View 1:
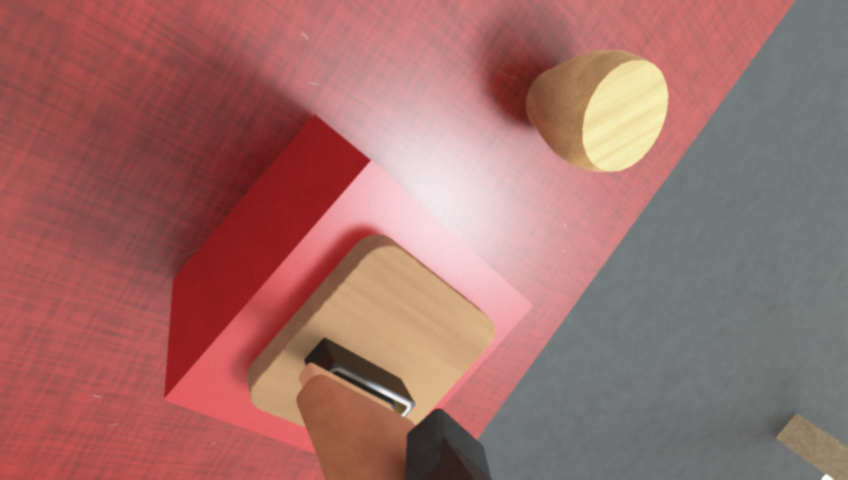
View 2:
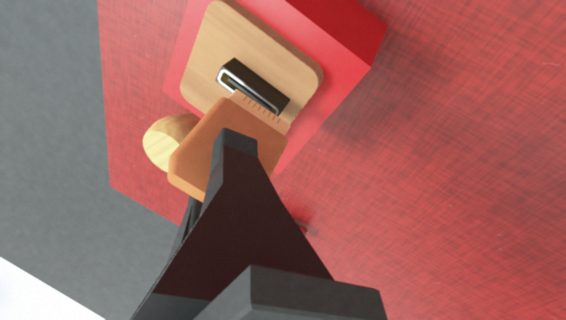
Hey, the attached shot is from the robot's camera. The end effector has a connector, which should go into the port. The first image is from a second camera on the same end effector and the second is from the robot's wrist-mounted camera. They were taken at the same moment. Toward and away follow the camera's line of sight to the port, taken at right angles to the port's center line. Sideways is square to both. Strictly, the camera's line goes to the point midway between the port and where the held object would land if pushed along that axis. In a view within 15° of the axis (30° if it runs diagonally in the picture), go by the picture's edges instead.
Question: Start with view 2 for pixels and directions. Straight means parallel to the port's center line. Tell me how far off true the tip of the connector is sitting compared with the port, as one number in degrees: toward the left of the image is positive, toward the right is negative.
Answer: 5°
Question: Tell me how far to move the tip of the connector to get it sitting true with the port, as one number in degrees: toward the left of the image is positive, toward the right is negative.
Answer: -5°
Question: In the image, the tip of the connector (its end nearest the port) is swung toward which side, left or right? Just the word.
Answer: left
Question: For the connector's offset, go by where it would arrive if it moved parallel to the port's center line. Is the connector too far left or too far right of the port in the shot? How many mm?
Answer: Right, 8.9 mm
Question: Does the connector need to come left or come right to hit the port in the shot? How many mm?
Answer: Left, 8.9 mm
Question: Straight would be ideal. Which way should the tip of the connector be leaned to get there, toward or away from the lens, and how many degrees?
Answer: Away from the lens, 7°
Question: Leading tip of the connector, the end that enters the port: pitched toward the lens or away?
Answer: Toward the lens
